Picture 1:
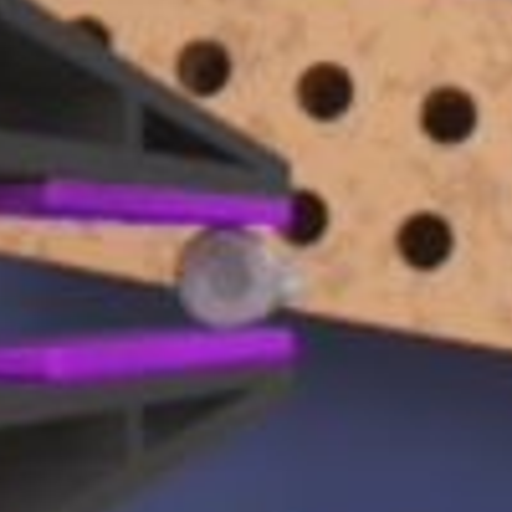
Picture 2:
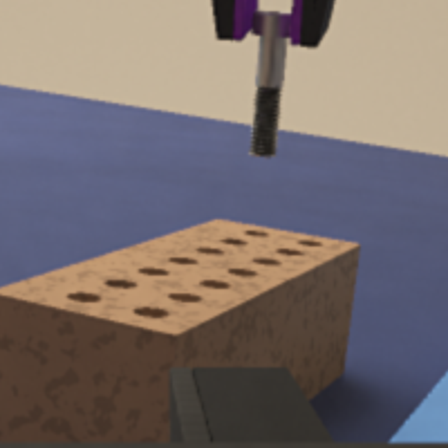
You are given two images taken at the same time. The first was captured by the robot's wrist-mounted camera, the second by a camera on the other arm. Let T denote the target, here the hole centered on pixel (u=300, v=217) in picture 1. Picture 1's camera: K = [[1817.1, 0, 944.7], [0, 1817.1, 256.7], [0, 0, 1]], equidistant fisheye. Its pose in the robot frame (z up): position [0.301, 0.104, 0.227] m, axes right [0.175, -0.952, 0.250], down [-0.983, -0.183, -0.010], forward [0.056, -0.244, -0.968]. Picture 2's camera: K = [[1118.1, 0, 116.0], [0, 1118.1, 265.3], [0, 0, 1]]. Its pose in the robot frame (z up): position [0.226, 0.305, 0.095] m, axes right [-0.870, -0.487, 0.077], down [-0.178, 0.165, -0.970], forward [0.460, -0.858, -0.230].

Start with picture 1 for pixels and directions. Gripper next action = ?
Shift the held object 6 mm toward the top of the picture. Then guide it straight in.
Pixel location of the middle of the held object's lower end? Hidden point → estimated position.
[274, 279]
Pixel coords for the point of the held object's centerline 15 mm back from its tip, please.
[245, 278]
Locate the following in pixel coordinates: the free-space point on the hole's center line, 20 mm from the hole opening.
[277, 210]
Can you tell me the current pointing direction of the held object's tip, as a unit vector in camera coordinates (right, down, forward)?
[-0.22, 0.02, 0.98]
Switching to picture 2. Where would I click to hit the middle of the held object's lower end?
[262, 155]
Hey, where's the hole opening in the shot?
[215, 284]
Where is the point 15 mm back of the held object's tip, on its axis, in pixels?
[270, 68]
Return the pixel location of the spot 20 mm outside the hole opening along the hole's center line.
[226, 175]
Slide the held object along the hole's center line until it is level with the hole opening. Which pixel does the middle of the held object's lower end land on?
[248, 289]
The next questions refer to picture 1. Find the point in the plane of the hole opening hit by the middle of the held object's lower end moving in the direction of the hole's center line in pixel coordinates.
[302, 278]
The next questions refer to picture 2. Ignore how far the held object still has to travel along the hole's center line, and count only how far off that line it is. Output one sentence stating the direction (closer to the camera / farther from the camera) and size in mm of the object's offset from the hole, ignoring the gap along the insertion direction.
The object is 1 mm closer to the camera.
